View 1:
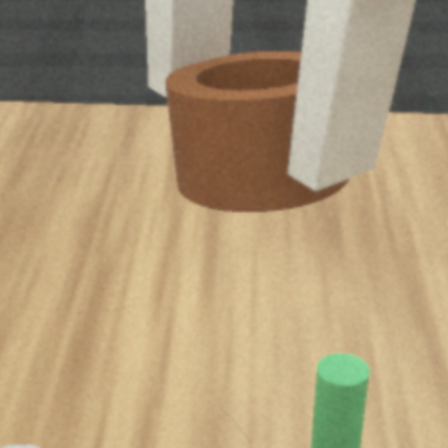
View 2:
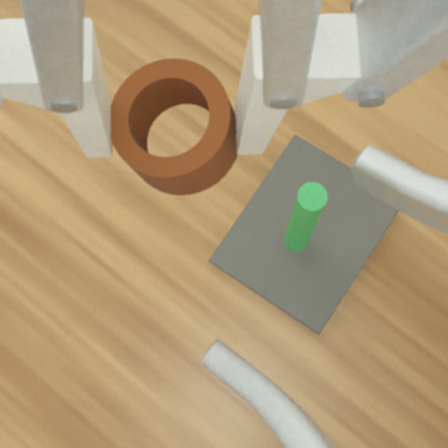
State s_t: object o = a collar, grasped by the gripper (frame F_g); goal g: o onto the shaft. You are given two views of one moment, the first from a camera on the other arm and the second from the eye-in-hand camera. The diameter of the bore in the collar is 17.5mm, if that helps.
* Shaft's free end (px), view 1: (343, 368)
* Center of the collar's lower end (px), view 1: (263, 179)
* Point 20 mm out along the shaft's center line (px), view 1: (355, 240)
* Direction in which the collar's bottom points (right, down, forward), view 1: [0.07, 0.88, 0.47]
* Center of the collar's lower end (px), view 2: (184, 140)
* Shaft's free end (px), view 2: (312, 196)
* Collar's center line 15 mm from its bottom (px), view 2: (169, 118)
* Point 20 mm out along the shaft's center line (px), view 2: (321, 173)
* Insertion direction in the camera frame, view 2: [0.06, 0.24, 0.97]
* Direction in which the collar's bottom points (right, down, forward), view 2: [0.20, 0.23, 0.95]
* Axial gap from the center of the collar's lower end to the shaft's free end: 13.1 mm
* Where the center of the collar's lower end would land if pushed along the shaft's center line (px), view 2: (187, 157)
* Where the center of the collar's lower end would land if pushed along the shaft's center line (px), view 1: (261, 253)

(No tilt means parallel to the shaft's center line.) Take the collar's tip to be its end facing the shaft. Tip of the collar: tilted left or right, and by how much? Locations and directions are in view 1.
Right by 6°

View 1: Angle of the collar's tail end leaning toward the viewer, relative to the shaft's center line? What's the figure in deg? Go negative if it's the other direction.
-5

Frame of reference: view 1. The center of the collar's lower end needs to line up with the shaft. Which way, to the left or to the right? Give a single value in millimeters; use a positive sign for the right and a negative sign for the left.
13.0

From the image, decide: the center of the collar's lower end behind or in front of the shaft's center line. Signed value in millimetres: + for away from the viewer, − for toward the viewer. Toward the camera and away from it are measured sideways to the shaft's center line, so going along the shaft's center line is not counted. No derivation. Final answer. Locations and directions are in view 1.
29.0

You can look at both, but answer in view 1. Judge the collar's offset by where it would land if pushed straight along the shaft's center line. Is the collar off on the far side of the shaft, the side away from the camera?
Yes
